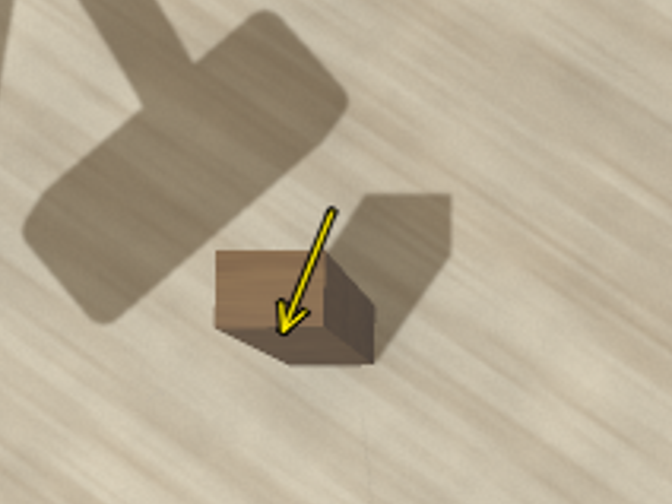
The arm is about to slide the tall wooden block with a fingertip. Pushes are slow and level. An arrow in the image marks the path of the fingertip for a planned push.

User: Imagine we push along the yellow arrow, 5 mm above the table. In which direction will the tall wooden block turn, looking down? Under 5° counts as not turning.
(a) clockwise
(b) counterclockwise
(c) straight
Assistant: b
